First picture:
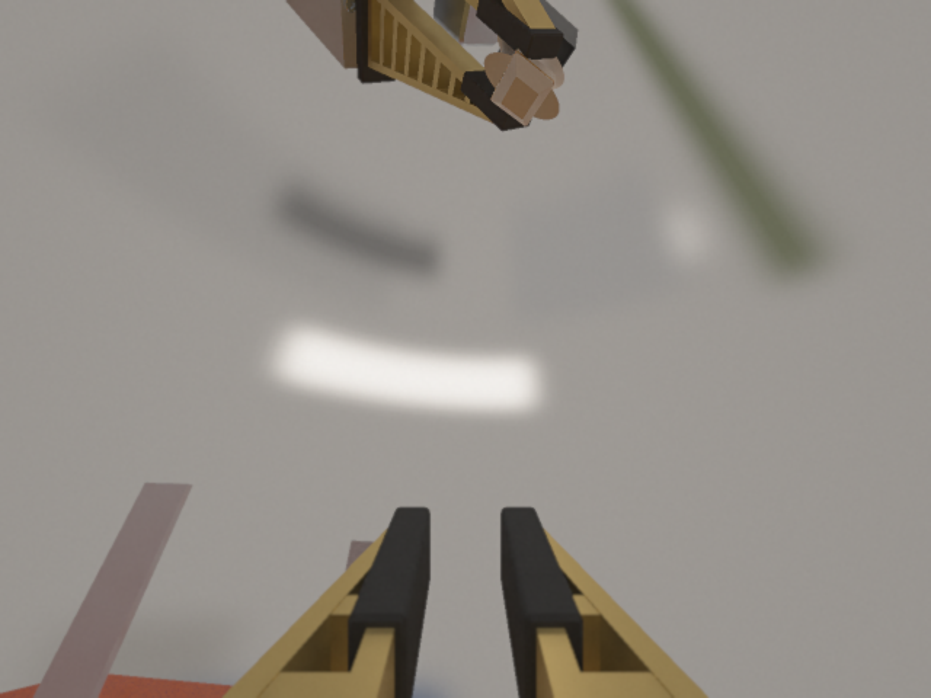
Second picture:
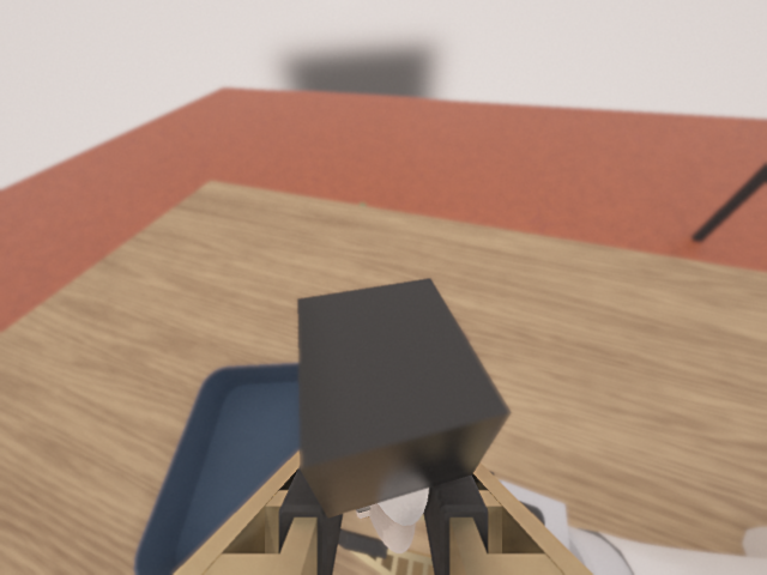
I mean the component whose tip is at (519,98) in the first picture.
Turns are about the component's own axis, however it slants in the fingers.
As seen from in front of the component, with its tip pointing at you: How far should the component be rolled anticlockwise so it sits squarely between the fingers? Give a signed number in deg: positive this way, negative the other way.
14
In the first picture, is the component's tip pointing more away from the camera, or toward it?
toward
